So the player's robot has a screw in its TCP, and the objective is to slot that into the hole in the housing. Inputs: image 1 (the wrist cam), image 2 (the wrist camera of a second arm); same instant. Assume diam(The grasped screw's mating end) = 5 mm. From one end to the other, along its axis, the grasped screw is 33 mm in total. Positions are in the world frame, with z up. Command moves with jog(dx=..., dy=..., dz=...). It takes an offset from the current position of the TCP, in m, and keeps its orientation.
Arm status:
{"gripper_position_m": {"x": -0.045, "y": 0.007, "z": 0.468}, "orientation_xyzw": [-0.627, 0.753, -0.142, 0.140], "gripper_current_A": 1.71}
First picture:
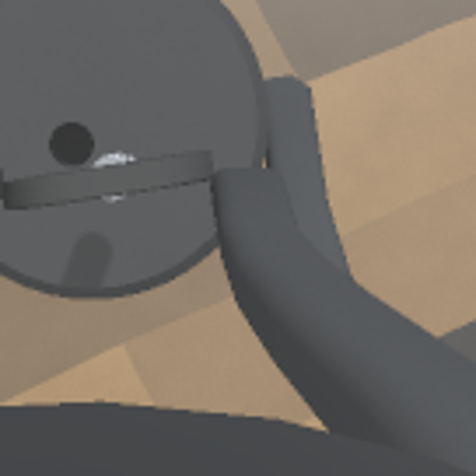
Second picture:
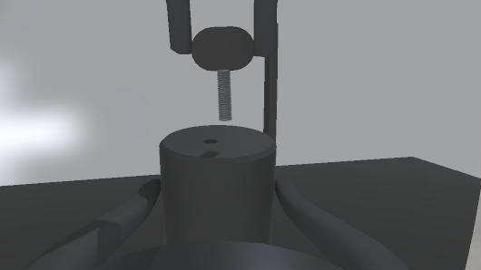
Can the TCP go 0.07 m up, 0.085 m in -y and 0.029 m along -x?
jog(dx=-0.029, dy=-0.085, dz=0.070)
